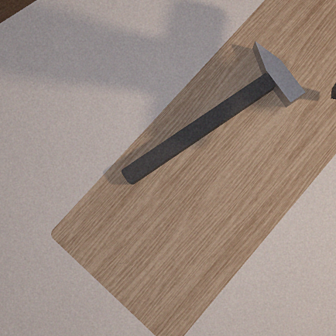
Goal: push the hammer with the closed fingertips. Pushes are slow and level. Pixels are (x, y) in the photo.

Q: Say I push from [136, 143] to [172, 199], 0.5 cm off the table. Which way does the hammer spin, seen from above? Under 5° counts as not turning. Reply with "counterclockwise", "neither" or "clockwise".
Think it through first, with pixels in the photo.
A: In the photo, it goes mostly down.
The center of mass is at [267, 84].
The push's line passes left of the center of mass.
Pushing down, left of the center of mass, turns it counterclockwise.
Answer: counterclockwise
